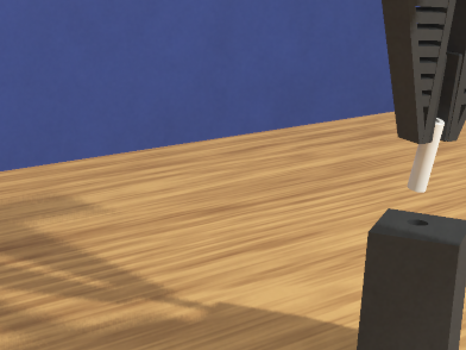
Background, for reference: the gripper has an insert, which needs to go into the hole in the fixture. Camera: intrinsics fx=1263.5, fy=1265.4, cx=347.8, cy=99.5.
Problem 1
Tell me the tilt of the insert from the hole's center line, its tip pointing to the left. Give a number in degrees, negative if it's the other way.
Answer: 9
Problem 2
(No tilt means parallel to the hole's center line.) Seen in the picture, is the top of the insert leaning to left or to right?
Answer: right
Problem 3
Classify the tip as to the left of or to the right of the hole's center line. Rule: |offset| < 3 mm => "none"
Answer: none
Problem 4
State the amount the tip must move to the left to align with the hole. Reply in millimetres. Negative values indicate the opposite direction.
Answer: -1
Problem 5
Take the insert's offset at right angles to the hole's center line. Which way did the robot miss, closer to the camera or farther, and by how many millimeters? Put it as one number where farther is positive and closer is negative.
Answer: +3 mm
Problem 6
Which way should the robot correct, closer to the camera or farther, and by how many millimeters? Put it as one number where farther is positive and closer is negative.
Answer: -3 mm
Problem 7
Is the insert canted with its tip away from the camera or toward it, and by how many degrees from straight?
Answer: Tip away from the camera, 8°
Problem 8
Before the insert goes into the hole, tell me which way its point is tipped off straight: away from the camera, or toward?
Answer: Away
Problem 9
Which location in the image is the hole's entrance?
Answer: [417, 222]
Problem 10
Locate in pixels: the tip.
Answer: [416, 188]
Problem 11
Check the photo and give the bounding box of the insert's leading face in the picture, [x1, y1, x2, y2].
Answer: [407, 183, 425, 192]
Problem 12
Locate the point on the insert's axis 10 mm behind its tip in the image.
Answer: [424, 159]
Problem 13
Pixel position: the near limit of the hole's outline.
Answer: [417, 225]
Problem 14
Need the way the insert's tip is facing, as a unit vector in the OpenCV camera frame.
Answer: [-0.23, 0.92, 0.32]
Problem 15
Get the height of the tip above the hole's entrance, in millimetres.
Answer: 10
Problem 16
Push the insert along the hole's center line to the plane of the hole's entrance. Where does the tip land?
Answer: [413, 219]
